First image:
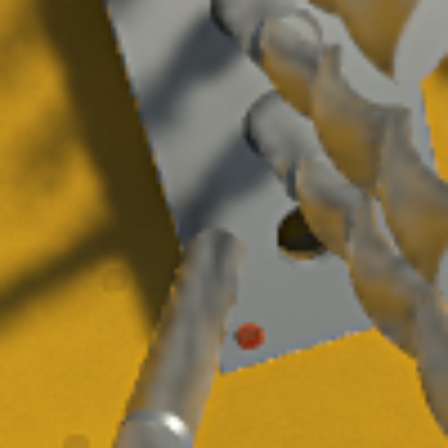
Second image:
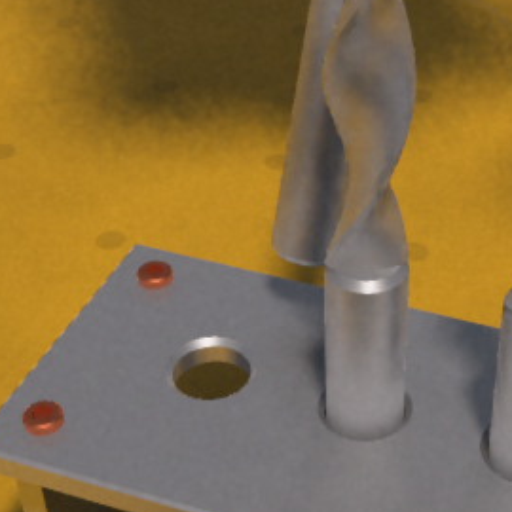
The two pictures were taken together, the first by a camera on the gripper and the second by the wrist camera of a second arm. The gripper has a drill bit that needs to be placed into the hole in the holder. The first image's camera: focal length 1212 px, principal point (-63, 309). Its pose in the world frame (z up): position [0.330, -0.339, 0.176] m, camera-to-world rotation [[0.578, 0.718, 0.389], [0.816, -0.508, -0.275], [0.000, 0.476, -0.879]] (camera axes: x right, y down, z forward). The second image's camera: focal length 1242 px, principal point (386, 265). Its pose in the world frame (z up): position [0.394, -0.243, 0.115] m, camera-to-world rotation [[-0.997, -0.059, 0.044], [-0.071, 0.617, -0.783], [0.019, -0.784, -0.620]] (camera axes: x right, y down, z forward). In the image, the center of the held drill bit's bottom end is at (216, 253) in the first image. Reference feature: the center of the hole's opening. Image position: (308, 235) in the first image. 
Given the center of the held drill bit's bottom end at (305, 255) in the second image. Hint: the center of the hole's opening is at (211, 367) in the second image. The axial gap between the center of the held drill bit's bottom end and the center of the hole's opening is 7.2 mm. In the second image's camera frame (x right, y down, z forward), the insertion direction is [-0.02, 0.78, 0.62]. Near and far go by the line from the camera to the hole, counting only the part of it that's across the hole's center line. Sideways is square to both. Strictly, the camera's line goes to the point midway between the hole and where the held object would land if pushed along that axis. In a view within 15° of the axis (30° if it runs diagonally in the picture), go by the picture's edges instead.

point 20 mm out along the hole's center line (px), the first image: (352, 304)

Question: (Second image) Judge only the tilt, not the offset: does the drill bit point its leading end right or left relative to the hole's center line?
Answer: left
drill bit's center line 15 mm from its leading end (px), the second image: (329, 123)
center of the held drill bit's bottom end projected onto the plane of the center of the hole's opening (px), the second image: (307, 305)
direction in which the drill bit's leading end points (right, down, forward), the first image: [0.34, -0.50, 0.80]

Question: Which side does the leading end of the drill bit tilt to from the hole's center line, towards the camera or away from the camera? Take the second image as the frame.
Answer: towards

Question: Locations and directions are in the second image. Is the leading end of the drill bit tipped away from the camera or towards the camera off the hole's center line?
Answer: towards
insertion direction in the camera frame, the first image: [0.00, -0.48, 0.88]

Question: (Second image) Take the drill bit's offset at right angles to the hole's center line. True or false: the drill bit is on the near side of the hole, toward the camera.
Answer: False
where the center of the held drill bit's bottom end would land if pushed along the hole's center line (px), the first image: (206, 230)
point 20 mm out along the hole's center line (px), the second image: (197, 215)

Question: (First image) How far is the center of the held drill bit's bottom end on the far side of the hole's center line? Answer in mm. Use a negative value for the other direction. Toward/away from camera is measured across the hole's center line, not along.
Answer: -8.3

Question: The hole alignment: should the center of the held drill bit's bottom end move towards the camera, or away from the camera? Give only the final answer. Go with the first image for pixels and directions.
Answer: away
